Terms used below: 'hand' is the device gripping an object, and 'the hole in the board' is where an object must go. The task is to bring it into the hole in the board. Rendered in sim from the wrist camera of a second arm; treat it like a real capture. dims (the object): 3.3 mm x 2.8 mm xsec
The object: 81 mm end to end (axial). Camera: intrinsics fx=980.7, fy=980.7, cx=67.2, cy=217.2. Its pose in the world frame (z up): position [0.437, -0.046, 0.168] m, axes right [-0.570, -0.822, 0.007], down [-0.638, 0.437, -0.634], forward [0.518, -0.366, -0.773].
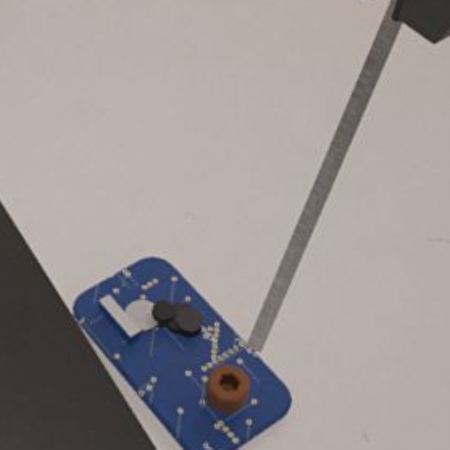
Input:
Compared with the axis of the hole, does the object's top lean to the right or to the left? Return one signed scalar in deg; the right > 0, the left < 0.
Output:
6

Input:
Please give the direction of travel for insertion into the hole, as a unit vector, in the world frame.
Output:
[0.00, 0.00, -1.00]

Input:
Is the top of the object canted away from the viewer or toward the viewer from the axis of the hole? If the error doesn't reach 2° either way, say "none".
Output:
Away

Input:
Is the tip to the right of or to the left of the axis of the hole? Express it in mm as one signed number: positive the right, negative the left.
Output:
2.5

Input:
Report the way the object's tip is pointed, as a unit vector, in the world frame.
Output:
[-0.17, 0.41, -0.89]

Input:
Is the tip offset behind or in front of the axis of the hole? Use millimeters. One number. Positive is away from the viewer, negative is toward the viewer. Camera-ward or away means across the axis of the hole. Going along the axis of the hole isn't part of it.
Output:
-2.0

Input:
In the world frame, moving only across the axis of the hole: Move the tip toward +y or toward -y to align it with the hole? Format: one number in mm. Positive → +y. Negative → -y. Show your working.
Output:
Move to the right ≈ -2.5 mm, along [-0.81, -0.58, 0.00]
Move away from the viewer ≈ 2.0 mm, along [0.58, -0.81, 0.00]
y: -2.5 × -0.58 + 2.0 × -0.81 = -0.2 mm
=> -0.2

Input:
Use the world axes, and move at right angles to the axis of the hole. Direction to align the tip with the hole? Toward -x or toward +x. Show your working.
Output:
Move to the right ≈ -2.5 mm, along [-0.81, -0.58, 0.00]
Move away from the viewer ≈ 2.0 mm, along [0.58, -0.81, 0.00]
x: -2.5 × -0.81 + 2.0 × 0.58 = 3.2 mm
=> +x
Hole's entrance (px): (229, 382)
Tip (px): (254, 347)
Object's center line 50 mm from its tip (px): (367, 80)
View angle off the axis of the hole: 31°
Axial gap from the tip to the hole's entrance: 16.7 mm
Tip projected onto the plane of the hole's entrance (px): (240, 395)
